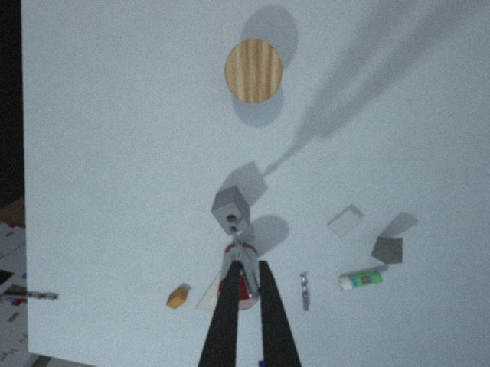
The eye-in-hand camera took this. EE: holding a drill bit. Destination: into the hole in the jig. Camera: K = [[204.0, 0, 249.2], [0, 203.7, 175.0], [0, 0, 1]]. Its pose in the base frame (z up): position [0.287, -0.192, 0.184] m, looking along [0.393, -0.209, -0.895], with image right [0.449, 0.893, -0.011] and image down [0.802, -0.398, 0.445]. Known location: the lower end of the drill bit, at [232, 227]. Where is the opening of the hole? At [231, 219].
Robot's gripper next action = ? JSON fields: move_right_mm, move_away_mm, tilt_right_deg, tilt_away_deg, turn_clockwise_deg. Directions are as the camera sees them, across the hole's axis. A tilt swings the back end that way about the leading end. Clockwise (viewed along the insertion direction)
{"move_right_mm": -2.2, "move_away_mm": -7.0, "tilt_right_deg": -15, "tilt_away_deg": 7, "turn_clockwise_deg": 0}
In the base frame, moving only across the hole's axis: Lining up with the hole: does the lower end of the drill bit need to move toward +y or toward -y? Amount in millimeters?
+y, 2 mm
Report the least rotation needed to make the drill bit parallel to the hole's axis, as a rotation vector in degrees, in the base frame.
[17, -3, 0]
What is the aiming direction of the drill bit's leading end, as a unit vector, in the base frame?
[-0.05, -0.29, -0.96]
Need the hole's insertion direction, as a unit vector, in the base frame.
[0.00, 0.00, -1.00]
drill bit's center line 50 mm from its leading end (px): [246, 268]
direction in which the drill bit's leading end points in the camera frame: [-0.27, -0.35, 0.90]
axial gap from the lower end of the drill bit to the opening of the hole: 3 mm
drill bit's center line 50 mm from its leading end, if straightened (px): [226, 274]
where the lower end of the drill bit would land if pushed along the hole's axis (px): [233, 225]
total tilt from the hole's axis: 17.1°
